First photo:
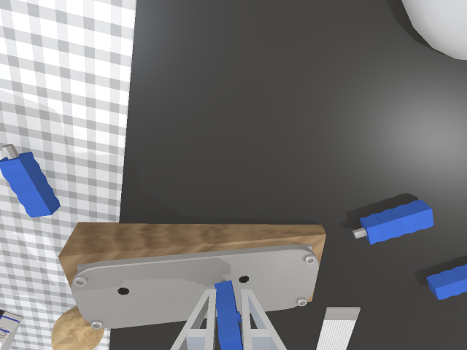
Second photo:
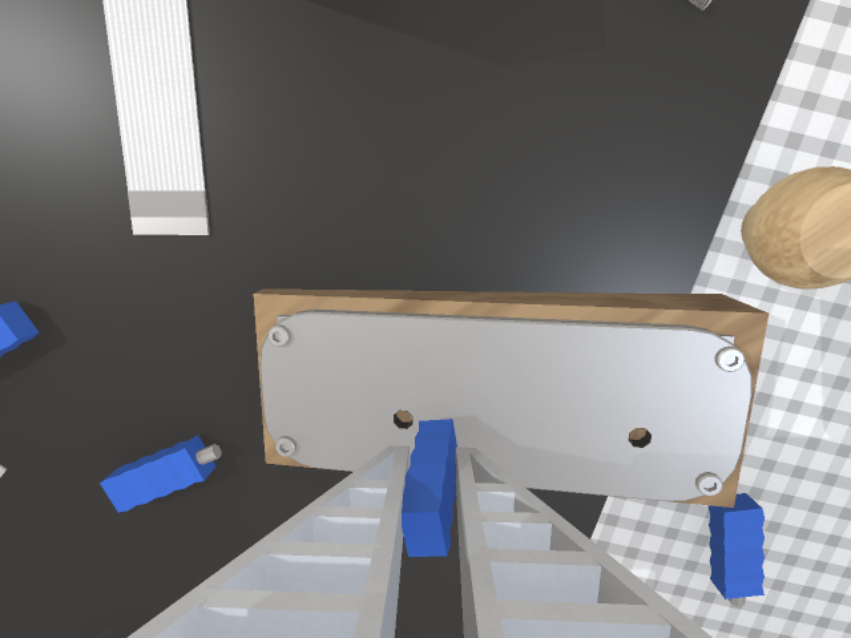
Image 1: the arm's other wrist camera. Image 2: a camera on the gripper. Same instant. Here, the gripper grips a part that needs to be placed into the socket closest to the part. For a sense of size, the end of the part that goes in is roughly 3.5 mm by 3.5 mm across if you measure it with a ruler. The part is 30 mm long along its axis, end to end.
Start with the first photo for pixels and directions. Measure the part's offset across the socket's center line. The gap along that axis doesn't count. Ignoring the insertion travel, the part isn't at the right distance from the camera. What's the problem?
It's too close to the camera.
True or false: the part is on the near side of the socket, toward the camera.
True
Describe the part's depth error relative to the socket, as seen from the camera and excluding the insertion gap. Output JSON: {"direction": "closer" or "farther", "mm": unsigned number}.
{"direction": "closer", "mm": 1.5}
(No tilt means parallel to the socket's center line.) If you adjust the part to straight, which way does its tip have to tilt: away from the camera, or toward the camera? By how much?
Toward the camera, 8 degrees
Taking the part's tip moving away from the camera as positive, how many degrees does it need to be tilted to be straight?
-8°
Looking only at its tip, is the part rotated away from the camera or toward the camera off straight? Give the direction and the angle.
Away from the camera, 8°
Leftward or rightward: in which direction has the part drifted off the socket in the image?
Leftward
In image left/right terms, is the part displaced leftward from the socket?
Yes
